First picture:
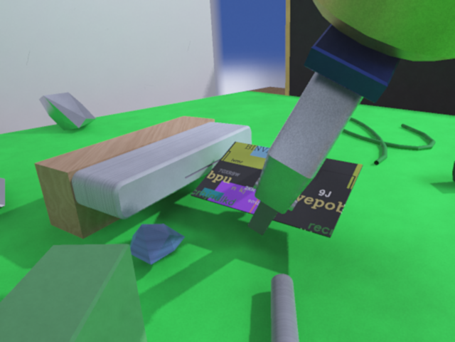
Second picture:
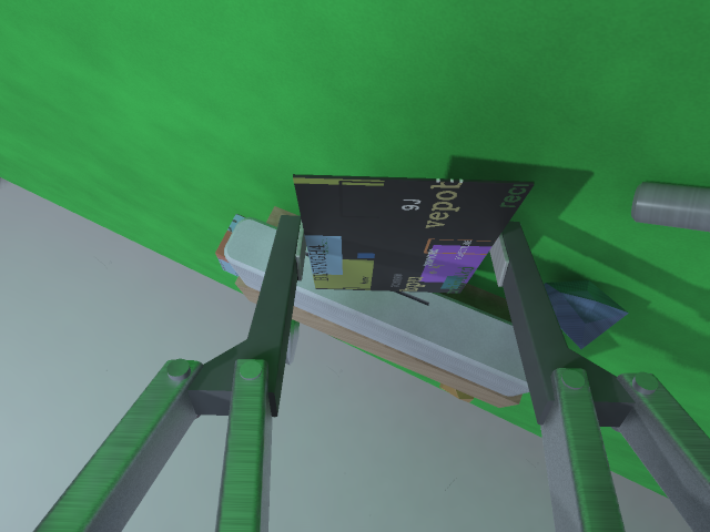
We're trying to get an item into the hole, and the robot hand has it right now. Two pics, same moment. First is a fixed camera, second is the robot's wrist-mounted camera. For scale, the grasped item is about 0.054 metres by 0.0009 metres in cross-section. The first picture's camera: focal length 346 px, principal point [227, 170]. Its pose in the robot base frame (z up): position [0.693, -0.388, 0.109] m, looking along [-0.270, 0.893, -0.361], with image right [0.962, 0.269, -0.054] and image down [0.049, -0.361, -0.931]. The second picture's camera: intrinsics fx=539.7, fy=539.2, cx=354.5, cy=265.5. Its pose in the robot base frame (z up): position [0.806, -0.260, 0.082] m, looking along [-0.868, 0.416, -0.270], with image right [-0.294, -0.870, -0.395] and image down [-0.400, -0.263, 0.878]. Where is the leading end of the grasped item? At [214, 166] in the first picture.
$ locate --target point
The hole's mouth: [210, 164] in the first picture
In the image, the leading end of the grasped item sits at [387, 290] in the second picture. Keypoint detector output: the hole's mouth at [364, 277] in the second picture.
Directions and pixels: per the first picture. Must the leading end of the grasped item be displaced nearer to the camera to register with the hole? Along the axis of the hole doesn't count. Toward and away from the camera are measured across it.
no
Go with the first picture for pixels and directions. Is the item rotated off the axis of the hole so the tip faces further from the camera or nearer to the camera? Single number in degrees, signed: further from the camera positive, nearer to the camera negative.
-1
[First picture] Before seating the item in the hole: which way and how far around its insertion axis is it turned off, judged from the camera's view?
counterclockwise 22°
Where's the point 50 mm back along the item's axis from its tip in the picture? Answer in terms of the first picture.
[284, 183]
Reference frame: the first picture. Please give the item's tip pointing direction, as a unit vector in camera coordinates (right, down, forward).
[-0.83, -0.20, 0.52]
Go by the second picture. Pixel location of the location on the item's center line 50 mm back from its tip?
[399, 239]
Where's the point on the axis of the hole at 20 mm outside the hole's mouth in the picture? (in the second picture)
[365, 262]
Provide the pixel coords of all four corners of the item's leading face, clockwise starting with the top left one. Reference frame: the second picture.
[319, 286], [456, 291], [456, 293], [319, 289]
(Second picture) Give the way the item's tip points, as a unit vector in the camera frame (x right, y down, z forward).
[-0.01, 0.33, 0.94]
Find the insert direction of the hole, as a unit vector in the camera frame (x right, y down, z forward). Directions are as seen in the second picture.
[0.01, 0.30, 0.95]
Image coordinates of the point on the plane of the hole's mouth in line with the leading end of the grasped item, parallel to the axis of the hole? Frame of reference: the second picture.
[386, 297]
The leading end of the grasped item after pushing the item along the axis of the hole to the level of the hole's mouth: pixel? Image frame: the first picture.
[200, 164]
